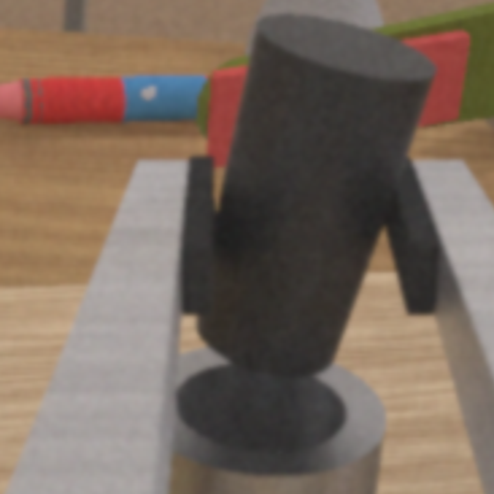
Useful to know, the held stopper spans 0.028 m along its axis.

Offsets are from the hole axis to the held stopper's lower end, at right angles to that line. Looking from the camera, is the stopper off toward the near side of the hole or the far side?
Far side
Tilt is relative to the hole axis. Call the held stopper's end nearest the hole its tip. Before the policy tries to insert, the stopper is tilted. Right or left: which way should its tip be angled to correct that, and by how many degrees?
Right, 9 degrees
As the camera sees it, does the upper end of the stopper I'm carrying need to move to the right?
No
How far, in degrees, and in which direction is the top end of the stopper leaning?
9° to the right
